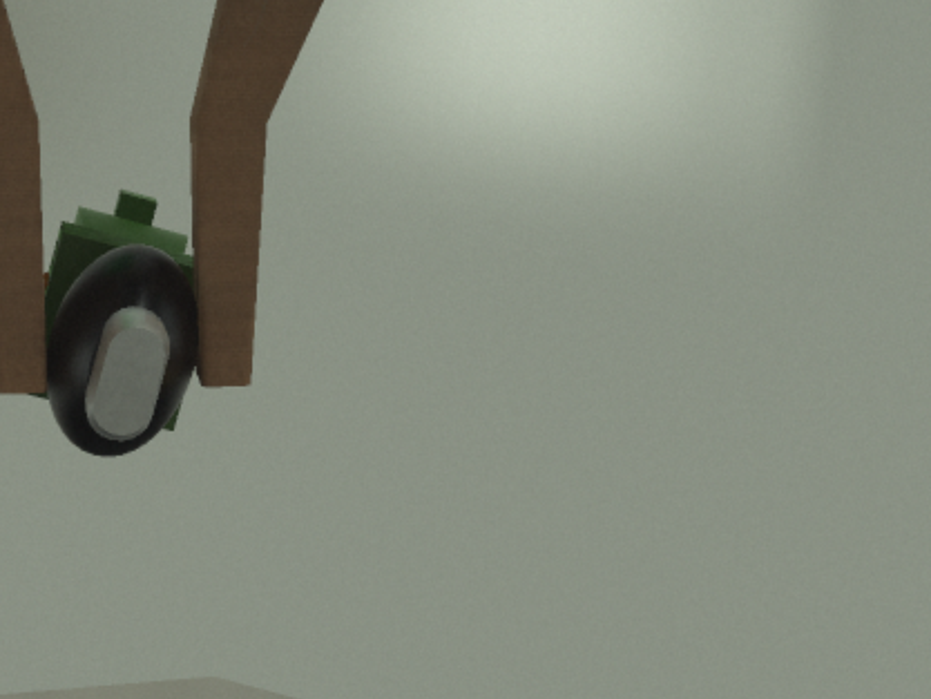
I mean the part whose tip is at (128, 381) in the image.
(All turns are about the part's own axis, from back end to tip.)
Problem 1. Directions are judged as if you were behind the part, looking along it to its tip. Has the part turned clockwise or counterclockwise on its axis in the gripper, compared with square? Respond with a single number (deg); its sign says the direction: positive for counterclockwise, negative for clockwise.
17
